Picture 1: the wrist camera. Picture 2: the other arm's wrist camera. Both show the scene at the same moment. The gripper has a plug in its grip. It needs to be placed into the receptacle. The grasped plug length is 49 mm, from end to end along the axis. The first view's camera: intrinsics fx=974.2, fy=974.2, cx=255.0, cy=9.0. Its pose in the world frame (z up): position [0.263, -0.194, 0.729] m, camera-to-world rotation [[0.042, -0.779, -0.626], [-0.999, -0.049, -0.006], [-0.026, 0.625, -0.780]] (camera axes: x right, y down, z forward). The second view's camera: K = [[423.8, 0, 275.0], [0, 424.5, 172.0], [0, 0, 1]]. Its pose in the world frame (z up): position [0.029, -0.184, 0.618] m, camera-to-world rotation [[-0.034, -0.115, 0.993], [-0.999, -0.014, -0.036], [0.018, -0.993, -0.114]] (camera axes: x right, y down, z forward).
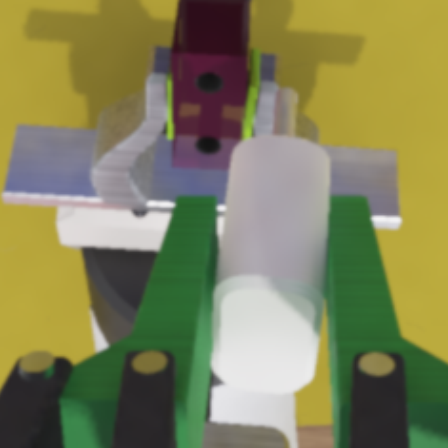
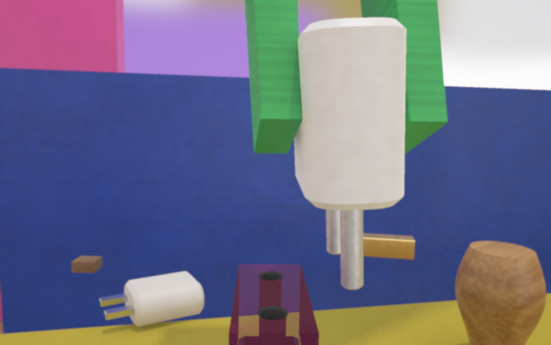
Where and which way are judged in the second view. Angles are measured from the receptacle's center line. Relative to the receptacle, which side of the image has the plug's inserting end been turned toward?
Right
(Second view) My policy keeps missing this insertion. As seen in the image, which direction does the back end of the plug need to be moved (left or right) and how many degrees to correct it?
Right, 3 degrees
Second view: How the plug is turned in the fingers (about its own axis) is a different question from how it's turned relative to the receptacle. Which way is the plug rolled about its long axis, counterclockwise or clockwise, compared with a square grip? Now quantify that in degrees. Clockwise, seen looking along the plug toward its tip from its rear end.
Clockwise, 4°
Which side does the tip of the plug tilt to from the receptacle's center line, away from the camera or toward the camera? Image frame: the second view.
Away
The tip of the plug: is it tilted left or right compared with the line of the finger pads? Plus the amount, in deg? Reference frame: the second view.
Right, 3°
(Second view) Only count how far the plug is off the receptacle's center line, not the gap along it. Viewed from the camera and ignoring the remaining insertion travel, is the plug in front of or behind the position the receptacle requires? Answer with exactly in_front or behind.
behind
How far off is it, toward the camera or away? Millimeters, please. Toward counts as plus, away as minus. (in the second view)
-4.8 mm
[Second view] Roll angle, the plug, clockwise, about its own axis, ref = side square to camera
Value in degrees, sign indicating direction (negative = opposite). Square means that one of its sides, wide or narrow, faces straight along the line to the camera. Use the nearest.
-10
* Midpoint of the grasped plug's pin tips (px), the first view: (283, 124)
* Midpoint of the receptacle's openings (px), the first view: (208, 115)
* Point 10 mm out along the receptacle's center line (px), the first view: (205, 150)
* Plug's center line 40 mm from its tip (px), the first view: (269, 295)
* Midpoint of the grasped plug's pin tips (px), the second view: (343, 267)
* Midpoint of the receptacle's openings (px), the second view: (271, 292)
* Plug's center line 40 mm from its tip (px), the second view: (341, 81)
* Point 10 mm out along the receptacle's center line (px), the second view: (272, 246)
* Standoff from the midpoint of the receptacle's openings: 4.6 mm
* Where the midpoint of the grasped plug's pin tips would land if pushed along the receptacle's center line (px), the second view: (342, 287)
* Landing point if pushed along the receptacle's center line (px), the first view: (283, 109)
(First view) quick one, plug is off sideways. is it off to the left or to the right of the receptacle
to the right
